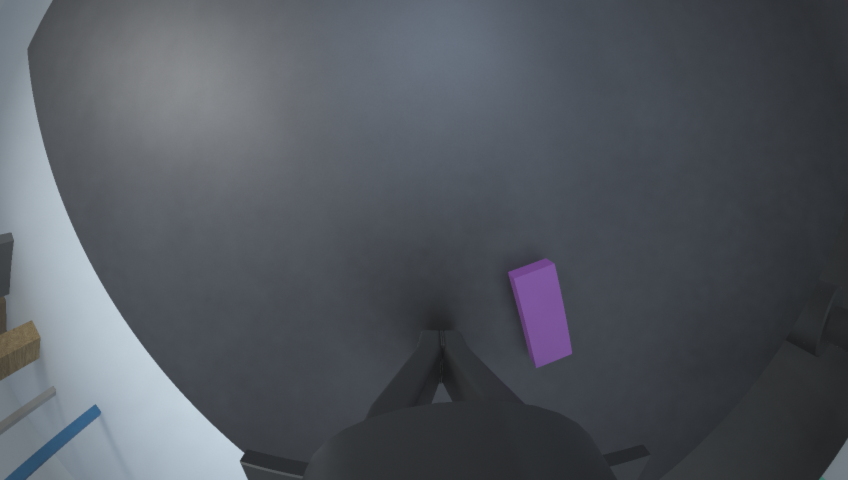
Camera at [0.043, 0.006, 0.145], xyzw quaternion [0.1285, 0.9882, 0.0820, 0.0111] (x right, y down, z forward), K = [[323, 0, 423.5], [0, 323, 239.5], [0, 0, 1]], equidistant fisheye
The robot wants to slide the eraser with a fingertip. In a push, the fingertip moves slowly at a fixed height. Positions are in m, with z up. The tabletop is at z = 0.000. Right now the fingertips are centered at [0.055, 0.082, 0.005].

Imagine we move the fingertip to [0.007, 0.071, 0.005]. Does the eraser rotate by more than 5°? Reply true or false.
true

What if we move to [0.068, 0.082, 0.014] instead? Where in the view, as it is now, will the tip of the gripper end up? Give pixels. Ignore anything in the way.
[413, 364]

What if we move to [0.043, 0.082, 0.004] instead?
[465, 342]
